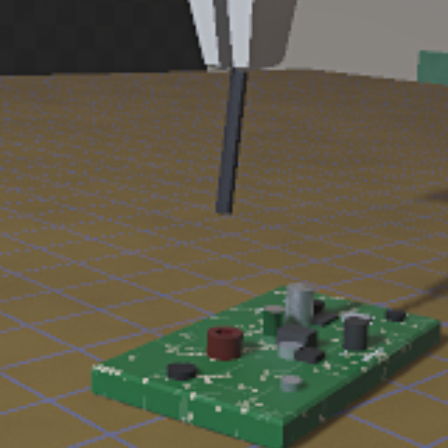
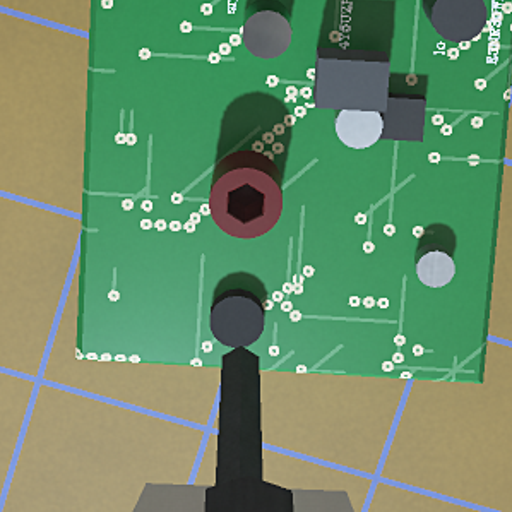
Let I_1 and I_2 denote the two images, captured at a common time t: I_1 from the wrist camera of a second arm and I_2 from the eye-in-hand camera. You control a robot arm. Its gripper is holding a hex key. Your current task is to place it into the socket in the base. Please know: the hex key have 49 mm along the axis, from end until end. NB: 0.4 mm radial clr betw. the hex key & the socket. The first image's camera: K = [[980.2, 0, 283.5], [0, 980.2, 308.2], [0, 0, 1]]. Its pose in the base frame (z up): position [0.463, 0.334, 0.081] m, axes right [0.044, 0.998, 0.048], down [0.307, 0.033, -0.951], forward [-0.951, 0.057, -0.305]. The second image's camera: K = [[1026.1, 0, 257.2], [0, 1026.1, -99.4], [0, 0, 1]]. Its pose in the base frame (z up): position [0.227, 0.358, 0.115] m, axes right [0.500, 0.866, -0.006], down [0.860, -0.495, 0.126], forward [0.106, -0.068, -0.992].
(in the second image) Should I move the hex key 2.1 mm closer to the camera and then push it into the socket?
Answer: Not yet. Swing the hex key's rear end 8° farther from the camera, pivoting on its leading end. Then make that move, and slide it straight in.
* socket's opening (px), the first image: (225, 331)
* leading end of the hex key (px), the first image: (223, 213)
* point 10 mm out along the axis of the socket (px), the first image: (226, 287)
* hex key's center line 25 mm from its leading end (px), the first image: (237, 89)
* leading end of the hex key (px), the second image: (240, 365)
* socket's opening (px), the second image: (245, 203)
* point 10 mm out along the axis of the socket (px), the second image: (244, 247)
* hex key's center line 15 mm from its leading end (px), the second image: (239, 468)
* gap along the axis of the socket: 26.2 mm
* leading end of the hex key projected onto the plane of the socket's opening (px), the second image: (245, 223)
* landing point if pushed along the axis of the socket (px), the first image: (219, 334)
